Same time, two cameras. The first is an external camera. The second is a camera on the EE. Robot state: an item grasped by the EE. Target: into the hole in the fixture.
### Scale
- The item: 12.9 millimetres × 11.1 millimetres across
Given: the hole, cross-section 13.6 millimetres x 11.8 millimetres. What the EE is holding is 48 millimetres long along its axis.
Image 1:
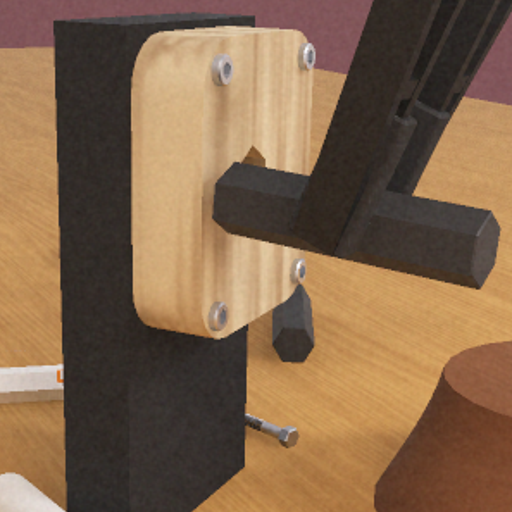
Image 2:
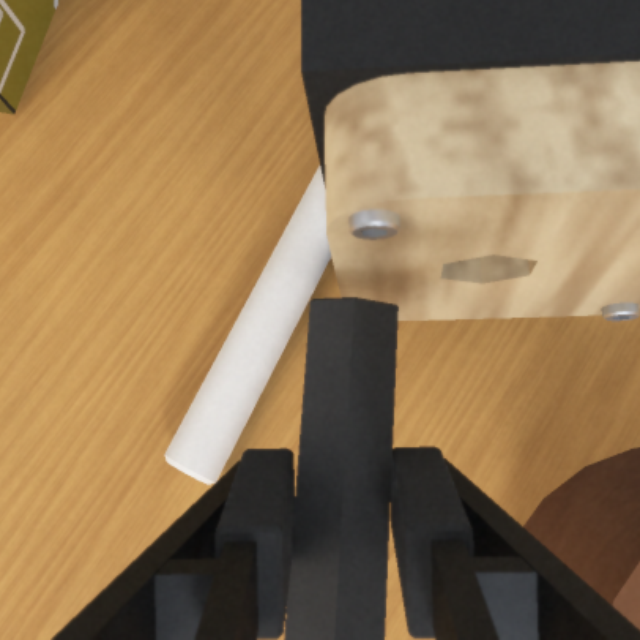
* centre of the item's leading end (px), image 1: [229, 197]
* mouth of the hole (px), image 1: [251, 180]
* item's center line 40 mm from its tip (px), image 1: [440, 241]
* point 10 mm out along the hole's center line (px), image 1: [299, 186]
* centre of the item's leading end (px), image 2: [354, 306]
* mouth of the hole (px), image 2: [487, 270]
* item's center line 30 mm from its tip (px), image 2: [339, 560]
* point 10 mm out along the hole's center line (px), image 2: [494, 347]
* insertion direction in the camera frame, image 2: [-0.01, -0.92, 0.39]
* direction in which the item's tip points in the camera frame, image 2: [0.08, -0.94, 0.34]
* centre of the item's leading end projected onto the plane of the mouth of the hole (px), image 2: [353, 273]
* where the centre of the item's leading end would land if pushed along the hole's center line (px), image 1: [208, 194]
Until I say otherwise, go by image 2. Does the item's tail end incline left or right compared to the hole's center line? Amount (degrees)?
left, 5°
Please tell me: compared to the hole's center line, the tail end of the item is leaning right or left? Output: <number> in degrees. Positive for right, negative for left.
-5
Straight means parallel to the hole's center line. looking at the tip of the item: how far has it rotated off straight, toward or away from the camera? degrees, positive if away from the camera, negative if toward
-3°
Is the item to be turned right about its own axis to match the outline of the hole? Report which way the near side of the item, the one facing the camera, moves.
no
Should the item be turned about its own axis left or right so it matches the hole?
left
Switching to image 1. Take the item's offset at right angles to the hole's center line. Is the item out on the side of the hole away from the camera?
No
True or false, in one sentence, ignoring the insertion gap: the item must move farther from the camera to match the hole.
True, it must move farther from the camera.
